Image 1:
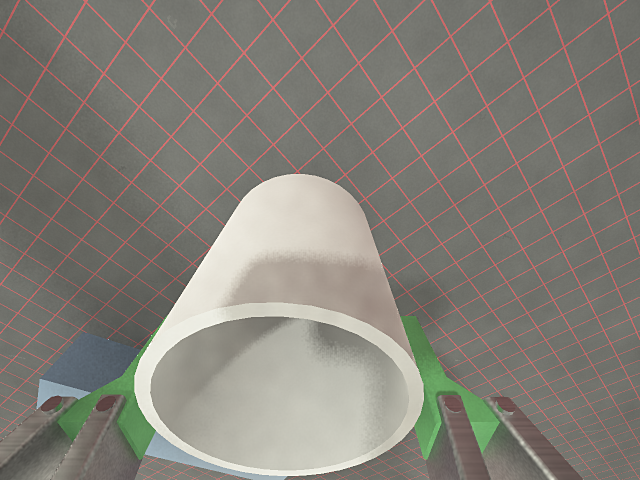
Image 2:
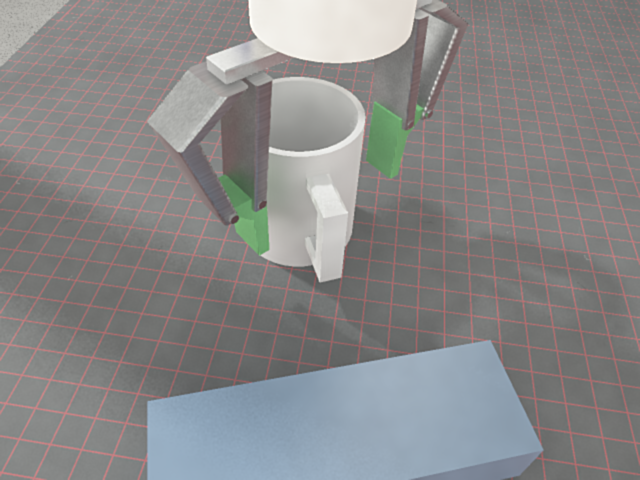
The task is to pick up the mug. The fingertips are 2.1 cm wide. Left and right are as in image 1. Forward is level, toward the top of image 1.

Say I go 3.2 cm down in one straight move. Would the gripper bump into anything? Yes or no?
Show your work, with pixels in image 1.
Path of the gripper's tip: (292, 334) to (297, 285)
Height above the table: 3.8 cm to 0.6 cm
Nothing is in the way.
Answer: No
